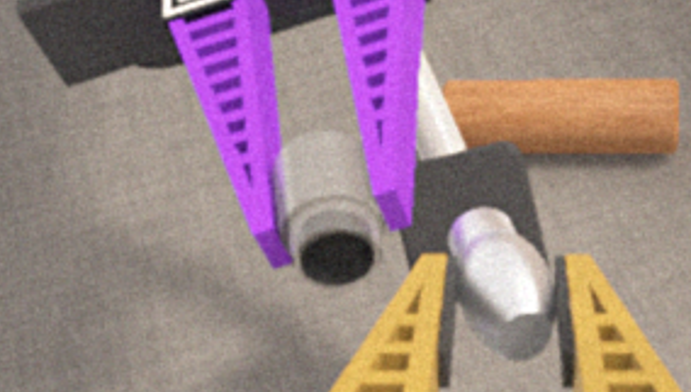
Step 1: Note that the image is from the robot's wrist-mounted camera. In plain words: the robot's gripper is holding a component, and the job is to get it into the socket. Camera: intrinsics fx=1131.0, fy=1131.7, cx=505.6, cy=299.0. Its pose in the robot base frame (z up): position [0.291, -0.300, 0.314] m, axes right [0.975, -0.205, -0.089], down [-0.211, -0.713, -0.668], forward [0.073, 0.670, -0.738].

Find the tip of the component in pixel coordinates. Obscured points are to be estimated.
(479, 233)
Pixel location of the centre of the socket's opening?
(337, 260)
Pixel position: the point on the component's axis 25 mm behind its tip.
(521, 328)
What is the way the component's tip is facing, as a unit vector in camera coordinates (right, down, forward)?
[-0.28, -0.64, 0.72]
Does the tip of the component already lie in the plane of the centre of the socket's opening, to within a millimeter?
yes
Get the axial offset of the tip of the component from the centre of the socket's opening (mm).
1 mm
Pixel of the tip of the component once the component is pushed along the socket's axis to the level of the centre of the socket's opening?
(478, 230)
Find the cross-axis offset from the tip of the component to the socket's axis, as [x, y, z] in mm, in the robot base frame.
[-24.7, 0.0, 0.0]
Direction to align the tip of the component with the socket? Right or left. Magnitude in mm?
left, 25 mm
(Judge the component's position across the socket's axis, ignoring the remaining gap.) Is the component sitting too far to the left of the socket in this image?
No
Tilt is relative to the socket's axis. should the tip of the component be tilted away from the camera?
no
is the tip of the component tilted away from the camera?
yes
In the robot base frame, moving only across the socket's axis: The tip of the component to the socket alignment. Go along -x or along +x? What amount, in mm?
-x, 25 mm
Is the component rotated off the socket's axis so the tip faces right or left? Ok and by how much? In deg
left, 5°
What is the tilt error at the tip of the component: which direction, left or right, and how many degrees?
Left, 5°
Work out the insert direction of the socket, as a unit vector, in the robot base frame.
[0.00, 1.00, 0.02]
